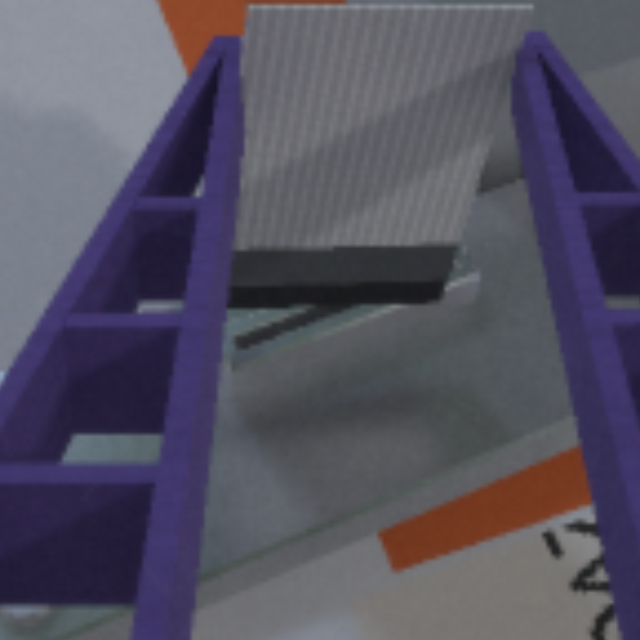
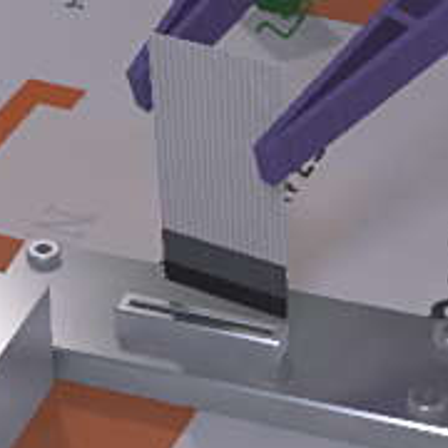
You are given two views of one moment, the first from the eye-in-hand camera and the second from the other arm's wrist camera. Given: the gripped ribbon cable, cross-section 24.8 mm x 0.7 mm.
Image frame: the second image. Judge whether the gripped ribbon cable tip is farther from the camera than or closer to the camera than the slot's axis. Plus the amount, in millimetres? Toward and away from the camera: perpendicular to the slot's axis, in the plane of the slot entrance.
Farther, 0.4 mm
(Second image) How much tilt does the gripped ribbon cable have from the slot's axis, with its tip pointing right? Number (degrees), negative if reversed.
5
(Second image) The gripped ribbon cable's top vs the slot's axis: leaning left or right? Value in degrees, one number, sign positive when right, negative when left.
-5
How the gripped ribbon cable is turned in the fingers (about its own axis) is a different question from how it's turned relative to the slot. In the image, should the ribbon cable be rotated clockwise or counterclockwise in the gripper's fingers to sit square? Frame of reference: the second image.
clockwise
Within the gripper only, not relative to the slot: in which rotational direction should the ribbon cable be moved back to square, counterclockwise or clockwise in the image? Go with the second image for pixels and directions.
Clockwise
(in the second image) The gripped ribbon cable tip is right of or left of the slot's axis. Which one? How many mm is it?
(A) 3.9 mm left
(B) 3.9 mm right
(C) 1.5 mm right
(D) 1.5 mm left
B
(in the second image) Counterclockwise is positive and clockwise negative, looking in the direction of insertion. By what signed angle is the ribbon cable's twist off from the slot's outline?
-18°
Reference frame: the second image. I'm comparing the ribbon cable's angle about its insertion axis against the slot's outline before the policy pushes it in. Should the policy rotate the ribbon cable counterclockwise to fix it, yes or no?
Yes.
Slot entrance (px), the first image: (347, 300)
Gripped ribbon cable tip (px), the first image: (323, 303)
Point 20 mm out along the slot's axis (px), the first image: (358, 185)
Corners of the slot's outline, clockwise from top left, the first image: (233, 336), (449, 254), (456, 265), (239, 348)
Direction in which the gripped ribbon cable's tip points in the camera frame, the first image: [-0.12, 0.70, 0.70]
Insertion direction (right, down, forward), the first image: [-0.03, 0.69, 0.72]
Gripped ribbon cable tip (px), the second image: (225, 297)
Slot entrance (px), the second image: (201, 316)
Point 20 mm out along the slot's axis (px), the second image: (205, 213)
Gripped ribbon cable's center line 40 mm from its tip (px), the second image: (214, 70)
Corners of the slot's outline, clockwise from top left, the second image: (132, 299), (274, 328), (271, 334), (128, 305)
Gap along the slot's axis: 3.7 mm
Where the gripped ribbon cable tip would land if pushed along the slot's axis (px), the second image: (223, 315)
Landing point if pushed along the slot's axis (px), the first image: (322, 323)
